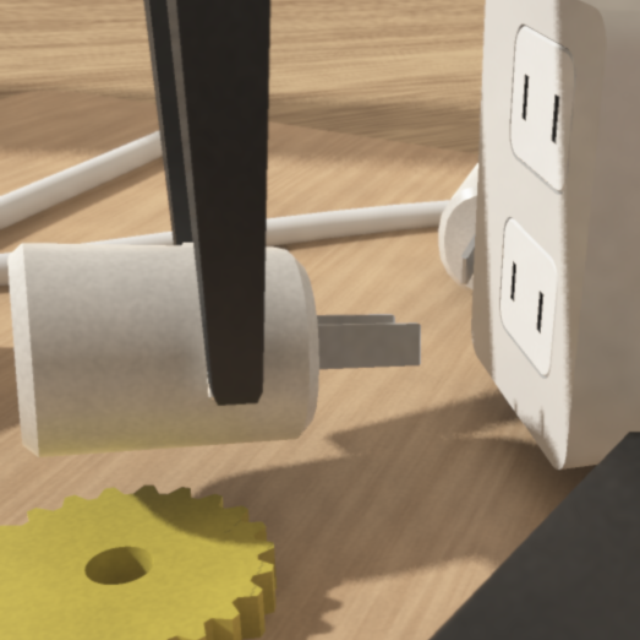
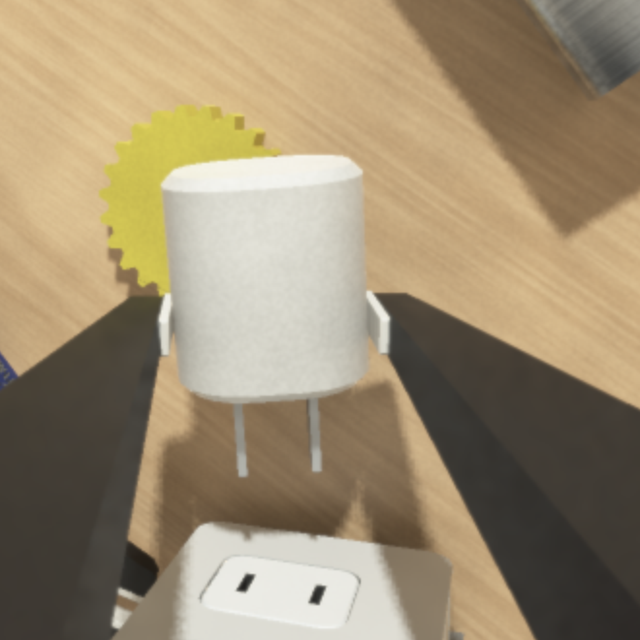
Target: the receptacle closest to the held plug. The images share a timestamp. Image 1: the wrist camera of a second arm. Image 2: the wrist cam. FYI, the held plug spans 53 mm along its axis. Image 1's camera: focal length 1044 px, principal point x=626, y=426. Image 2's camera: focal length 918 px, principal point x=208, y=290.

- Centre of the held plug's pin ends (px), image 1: x=407, y=338
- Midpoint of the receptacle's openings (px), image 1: x=526, y=296
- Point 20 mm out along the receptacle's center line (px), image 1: x=404, y=304
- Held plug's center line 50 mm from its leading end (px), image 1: x=38, y=348
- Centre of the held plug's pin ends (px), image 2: x=278, y=467
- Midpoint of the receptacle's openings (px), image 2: x=281, y=588
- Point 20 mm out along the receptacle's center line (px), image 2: x=283, y=479
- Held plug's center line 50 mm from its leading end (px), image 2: x=261, y=182
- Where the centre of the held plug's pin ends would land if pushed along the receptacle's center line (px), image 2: x=277, y=573
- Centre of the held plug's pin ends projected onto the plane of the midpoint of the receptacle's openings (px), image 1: x=528, y=329
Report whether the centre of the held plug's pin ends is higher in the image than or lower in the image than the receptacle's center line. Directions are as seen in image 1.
Lower
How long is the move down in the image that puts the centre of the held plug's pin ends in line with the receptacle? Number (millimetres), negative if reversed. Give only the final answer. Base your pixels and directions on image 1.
-5.3
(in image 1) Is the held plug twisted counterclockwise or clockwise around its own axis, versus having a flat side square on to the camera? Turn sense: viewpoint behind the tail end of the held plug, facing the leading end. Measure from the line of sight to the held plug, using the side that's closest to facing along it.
Clockwise
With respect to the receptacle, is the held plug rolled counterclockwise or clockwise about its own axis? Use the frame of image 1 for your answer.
Counterclockwise
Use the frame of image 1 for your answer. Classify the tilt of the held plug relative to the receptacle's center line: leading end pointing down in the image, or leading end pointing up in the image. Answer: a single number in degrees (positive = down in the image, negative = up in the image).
3
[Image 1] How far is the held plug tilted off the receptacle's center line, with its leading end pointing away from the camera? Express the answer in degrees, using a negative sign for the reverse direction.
5
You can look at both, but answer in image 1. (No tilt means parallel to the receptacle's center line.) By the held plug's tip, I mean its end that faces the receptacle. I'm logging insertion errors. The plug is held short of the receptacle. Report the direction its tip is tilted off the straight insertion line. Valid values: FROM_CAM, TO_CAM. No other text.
FROM_CAM
